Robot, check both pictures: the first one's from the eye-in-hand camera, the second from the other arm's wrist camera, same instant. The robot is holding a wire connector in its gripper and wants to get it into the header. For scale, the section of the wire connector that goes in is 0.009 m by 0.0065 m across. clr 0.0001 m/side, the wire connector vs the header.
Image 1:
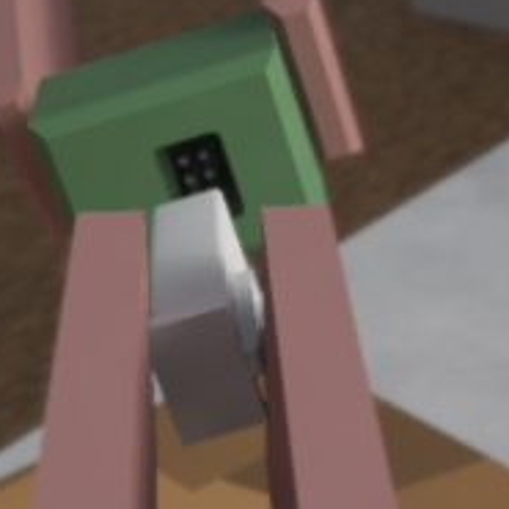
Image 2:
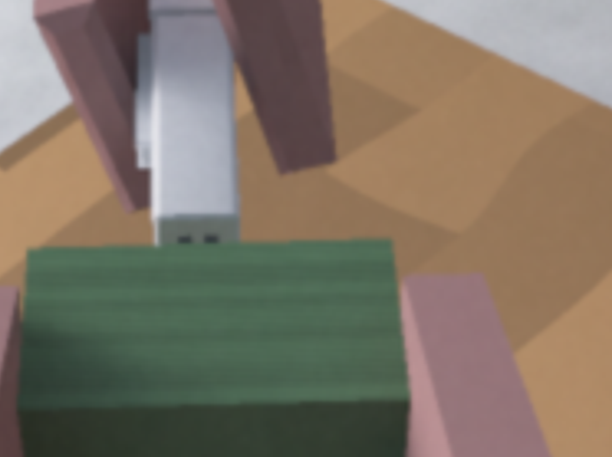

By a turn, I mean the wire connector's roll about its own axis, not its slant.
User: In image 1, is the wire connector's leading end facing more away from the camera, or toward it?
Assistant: away

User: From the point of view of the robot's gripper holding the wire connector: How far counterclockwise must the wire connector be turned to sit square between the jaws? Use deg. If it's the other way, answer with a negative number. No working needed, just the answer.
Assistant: -16

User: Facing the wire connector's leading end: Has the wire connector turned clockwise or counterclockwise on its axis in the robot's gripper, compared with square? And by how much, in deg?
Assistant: 16 degrees clockwise
